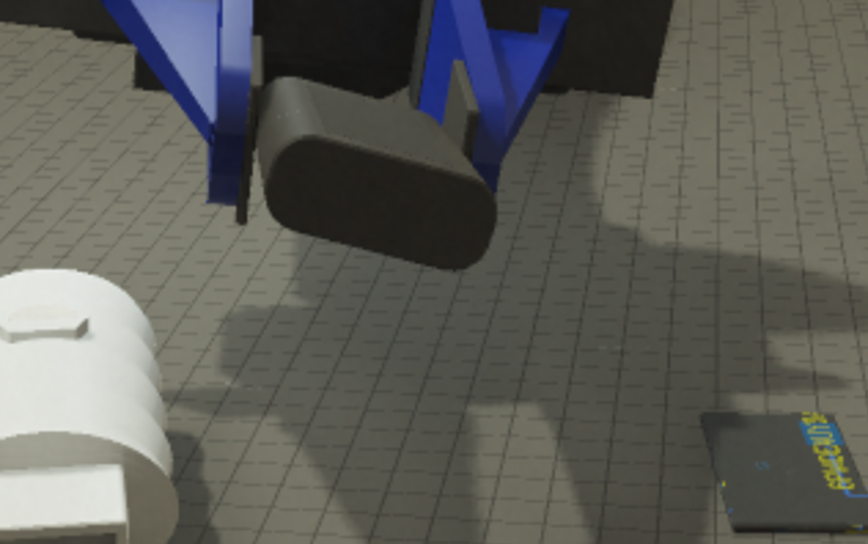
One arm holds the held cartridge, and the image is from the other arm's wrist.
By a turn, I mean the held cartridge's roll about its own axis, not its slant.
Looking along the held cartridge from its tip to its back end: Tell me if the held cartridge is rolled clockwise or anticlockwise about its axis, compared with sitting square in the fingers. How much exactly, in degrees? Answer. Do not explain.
clockwise, 8°
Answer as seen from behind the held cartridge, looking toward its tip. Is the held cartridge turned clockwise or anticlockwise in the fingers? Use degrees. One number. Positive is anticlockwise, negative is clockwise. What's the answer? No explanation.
8
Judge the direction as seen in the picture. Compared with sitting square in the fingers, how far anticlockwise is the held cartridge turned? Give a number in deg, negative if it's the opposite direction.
-8
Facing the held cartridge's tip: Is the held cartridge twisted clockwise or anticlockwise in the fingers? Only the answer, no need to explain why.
clockwise
